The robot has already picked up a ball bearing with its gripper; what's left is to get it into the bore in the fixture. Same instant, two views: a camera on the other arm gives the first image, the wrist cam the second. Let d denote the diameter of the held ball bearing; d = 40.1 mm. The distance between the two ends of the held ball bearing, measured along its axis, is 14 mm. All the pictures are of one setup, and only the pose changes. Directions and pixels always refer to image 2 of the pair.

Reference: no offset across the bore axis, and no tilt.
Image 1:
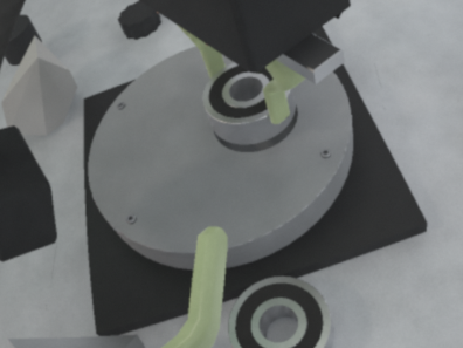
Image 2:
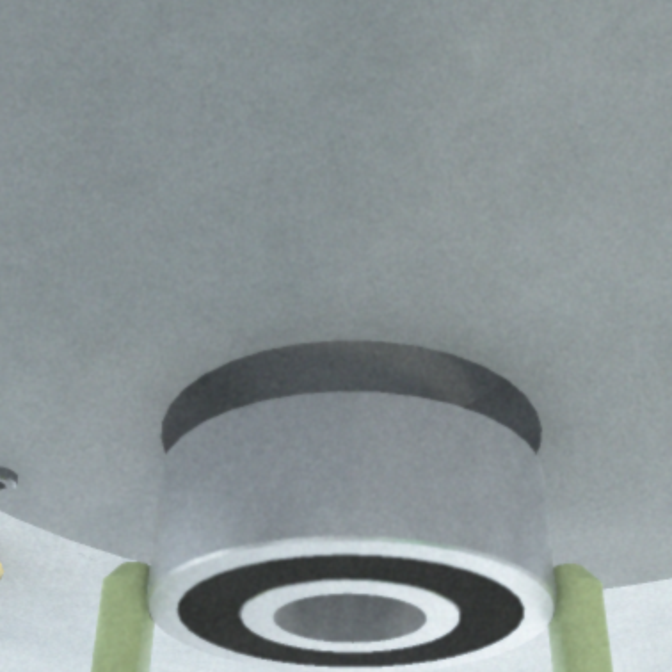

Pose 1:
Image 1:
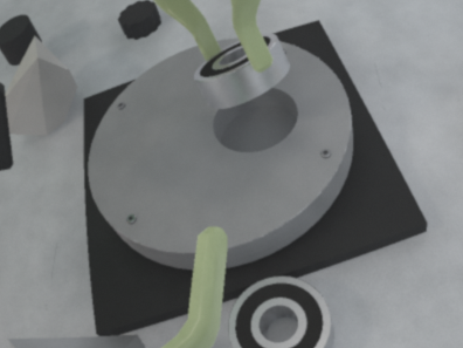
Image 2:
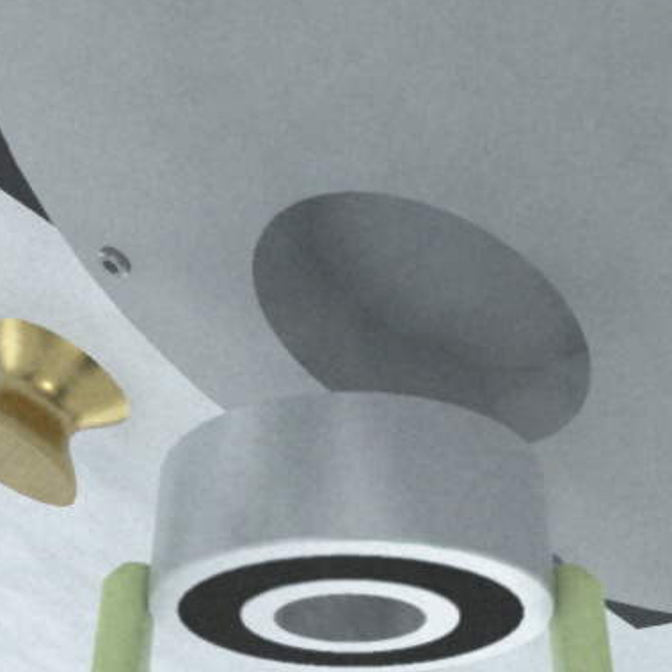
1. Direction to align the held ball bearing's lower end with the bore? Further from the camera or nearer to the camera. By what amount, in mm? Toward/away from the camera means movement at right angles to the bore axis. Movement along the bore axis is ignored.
Nearer, 2.3 mm
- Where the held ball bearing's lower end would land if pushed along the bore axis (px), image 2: x=421, y=354

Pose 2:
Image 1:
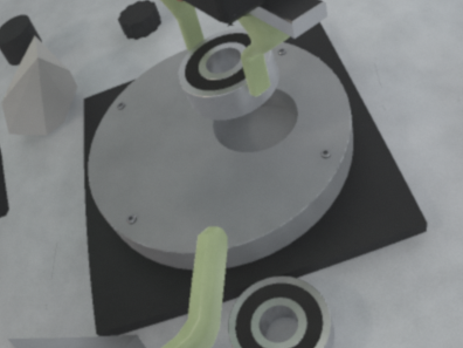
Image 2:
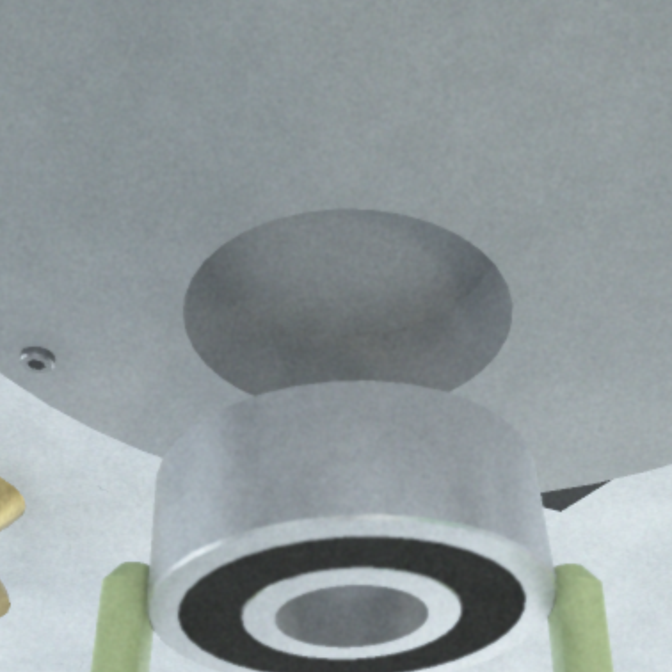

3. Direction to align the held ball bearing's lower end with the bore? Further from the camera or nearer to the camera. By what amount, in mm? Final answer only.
Further, 5.0 mm

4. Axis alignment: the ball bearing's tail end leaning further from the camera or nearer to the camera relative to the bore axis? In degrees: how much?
Nearer, 4°
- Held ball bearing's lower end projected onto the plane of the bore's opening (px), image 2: x=345, y=301

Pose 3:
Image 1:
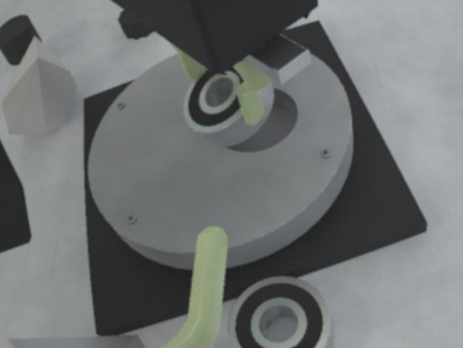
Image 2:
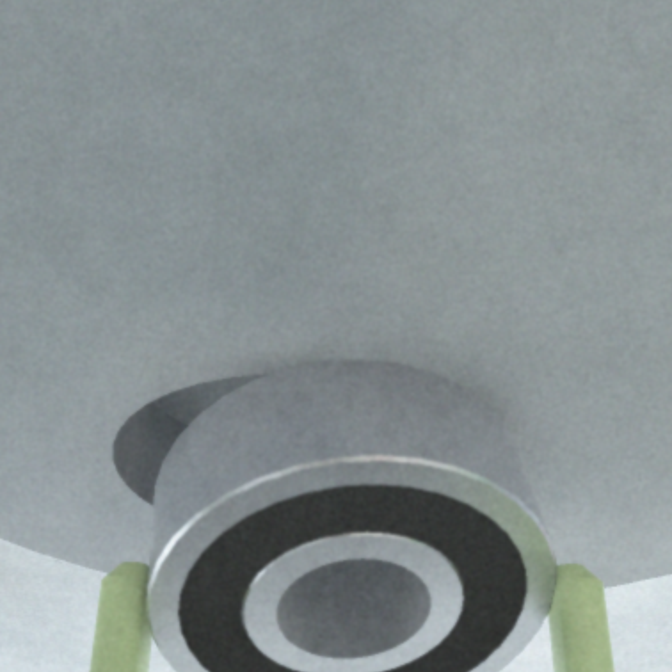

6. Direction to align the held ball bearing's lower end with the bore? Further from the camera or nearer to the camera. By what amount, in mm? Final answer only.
Further, 4.9 mm

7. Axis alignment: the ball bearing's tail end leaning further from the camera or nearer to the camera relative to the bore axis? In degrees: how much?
Nearer, 20°
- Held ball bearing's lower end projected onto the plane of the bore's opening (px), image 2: x=340, y=451
